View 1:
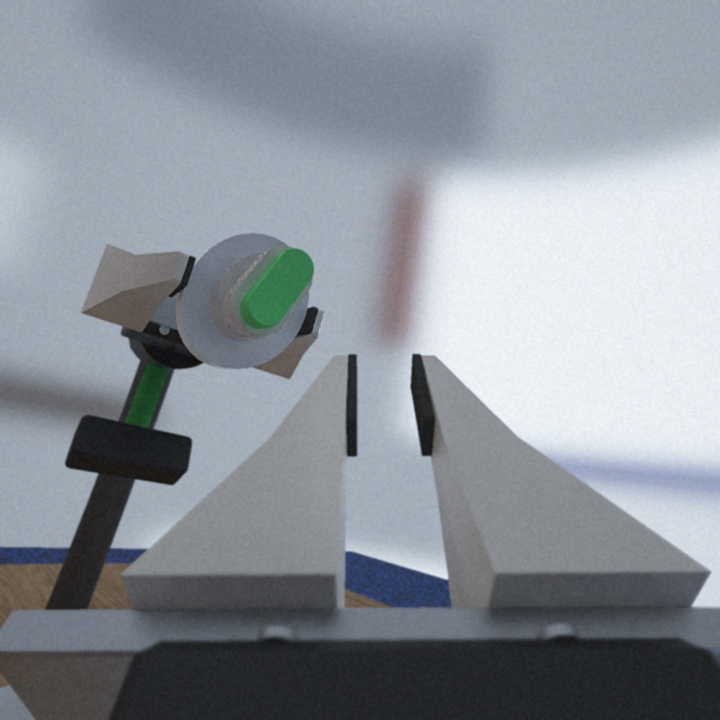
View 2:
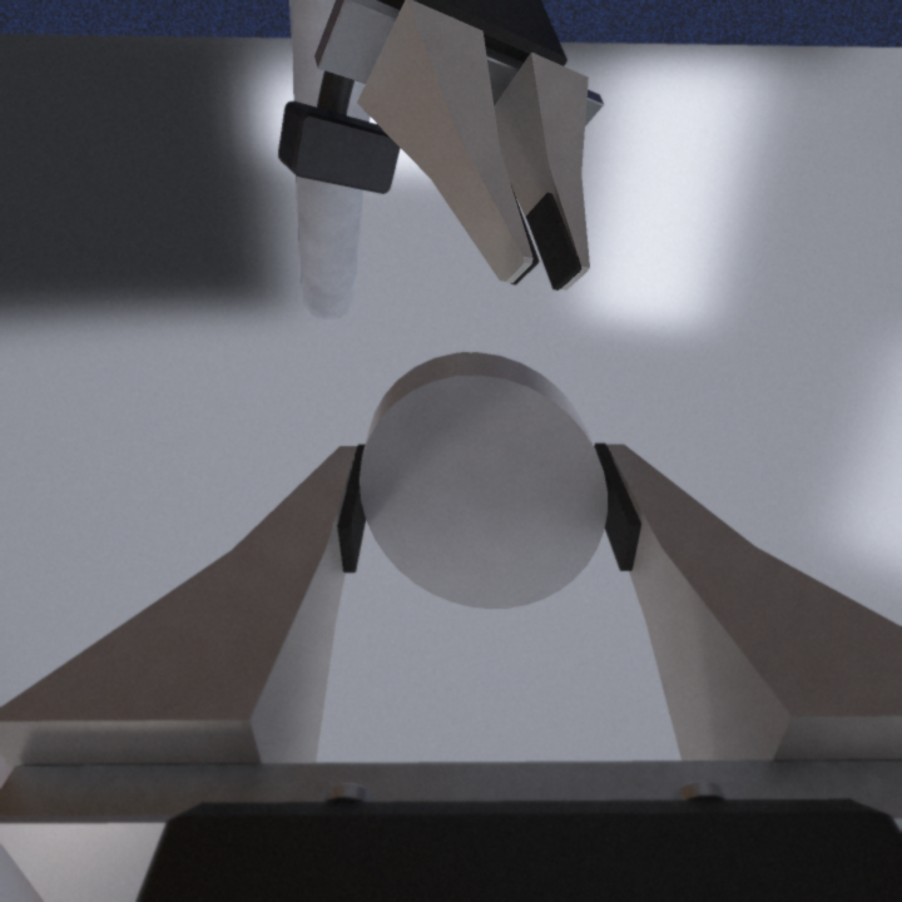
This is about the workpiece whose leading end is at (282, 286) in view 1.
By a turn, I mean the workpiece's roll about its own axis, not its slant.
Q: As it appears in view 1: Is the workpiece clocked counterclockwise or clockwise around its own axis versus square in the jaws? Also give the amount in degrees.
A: 20° clockwise
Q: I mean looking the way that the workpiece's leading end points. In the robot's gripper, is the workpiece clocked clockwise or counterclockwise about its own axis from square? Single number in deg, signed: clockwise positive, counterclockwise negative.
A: -20
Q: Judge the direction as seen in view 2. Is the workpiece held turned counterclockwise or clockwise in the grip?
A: counterclockwise
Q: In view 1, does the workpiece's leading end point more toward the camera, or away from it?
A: toward
